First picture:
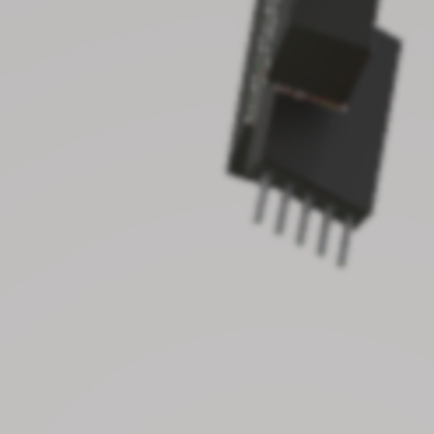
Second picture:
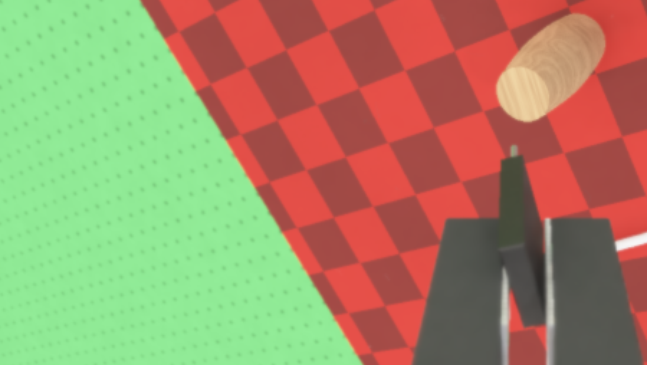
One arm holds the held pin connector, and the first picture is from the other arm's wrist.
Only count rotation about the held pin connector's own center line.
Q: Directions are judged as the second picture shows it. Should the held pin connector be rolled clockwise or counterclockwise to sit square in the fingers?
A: Clockwise
